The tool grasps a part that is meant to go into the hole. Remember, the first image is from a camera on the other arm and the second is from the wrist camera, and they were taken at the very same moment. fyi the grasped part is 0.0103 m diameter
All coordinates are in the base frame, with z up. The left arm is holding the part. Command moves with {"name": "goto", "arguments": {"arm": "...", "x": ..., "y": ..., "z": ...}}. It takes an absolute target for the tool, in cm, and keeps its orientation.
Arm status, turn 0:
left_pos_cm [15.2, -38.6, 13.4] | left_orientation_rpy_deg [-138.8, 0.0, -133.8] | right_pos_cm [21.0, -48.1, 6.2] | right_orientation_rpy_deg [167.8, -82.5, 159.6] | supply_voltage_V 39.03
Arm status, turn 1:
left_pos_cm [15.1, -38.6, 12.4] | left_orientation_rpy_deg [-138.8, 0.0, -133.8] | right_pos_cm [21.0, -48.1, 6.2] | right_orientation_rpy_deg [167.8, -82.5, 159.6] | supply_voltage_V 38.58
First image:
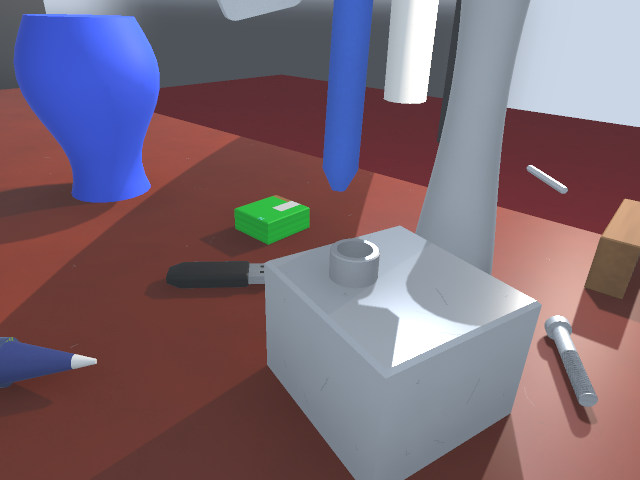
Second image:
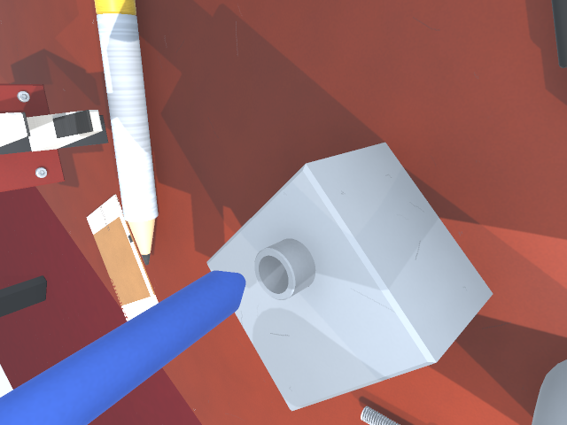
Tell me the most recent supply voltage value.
38.58 V
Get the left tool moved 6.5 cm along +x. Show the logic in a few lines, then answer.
Now at [15.1, -38.6, 12.4]
Move by [6.5, 0.0, 0.0]
x: 15.1 + 6.5 = 21.6
y: -38.6 + 0.0 = -38.6
z: 12.4 + 0.0 = 12.4
Final answer: {"name": "goto", "arguments": {"arm": "left", "x": 21.6, "y": -38.6, "z": 12.4}}
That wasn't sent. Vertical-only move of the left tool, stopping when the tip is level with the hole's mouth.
{"name": "goto", "arguments": {"arm": "left", "x": 15.1, "y": -38.6, "z": 10.8}}
